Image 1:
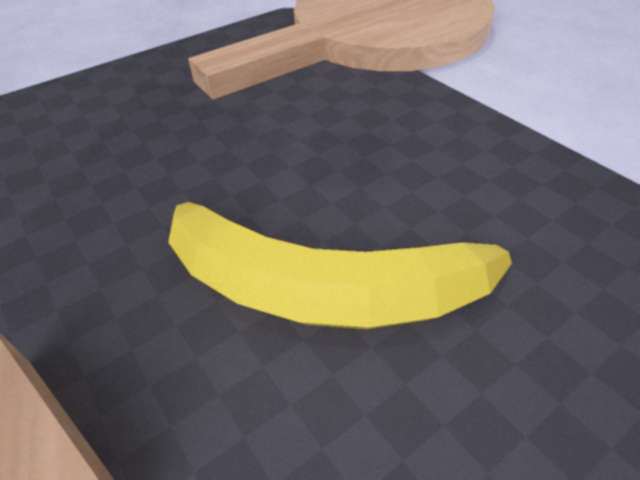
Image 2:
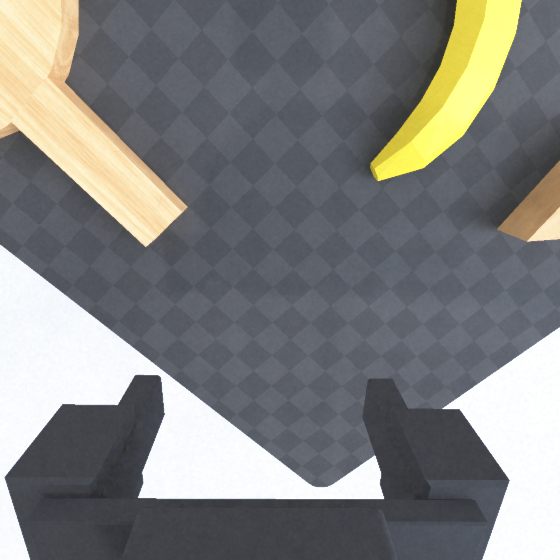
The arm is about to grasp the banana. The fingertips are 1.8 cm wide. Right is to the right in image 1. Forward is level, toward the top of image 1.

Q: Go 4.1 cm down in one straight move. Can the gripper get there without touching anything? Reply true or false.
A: true
